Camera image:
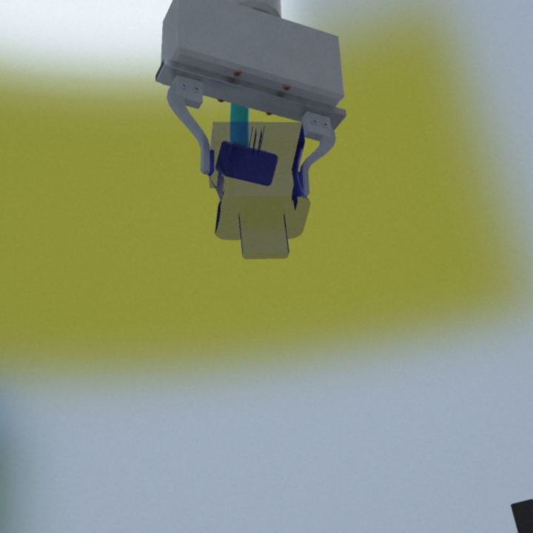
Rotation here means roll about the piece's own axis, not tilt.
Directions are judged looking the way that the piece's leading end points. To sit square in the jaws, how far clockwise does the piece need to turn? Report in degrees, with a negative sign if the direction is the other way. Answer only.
-17.9
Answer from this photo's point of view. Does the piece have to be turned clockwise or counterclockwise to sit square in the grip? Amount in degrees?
17.9° clockwise
